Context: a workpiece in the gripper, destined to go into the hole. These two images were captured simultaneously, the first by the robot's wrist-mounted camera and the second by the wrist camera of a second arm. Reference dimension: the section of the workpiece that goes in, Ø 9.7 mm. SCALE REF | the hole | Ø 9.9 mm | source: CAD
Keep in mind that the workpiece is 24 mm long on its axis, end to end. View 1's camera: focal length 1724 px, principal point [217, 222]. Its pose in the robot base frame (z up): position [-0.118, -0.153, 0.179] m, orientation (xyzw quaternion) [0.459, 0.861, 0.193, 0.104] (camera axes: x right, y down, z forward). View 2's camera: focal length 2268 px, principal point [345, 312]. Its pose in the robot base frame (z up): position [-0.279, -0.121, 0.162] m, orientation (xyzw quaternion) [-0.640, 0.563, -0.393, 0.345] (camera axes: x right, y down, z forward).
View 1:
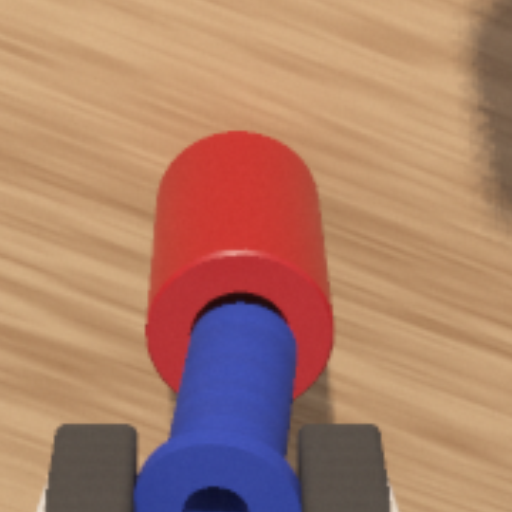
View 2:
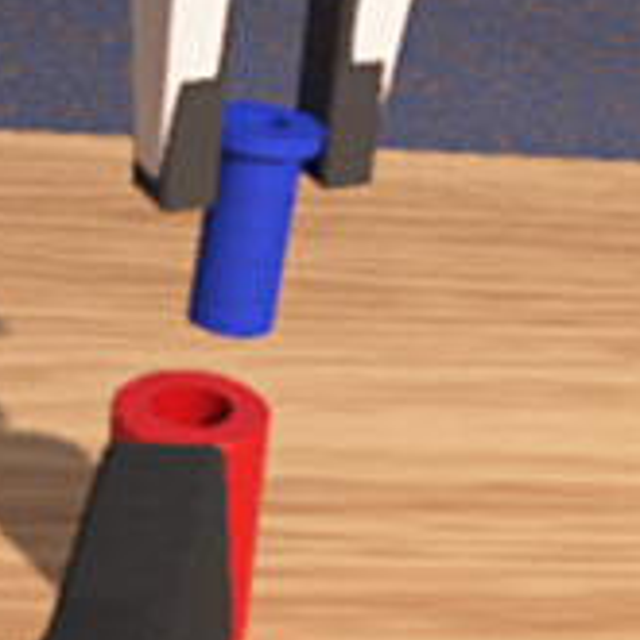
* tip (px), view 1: [243, 350]
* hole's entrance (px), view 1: [240, 336]
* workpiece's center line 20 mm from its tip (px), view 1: [220, 485]
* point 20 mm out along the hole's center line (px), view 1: [242, 446]
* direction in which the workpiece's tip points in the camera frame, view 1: [0.10, -0.47, 0.88]
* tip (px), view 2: [229, 320]
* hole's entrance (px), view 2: [191, 406]
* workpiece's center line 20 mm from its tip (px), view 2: [258, 152]
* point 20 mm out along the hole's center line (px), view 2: [206, 253]
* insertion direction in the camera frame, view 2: [-0.11, 0.88, 0.45]
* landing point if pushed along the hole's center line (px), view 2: [217, 434]
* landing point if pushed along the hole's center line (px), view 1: [241, 274]
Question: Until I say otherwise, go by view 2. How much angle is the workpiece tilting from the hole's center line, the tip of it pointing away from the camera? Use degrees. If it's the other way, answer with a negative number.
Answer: -5
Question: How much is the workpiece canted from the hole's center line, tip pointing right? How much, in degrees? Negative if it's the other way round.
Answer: -3
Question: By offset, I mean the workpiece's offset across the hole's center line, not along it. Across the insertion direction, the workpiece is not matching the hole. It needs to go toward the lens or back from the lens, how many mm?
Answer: Back from the lens, 5.9 mm.
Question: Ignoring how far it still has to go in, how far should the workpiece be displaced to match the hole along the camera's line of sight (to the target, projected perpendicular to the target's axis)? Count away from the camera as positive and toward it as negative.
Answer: +5.9 mm
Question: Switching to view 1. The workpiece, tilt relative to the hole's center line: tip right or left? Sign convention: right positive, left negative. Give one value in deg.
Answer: +6
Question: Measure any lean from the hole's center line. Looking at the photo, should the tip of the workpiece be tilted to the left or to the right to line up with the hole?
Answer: To the left.
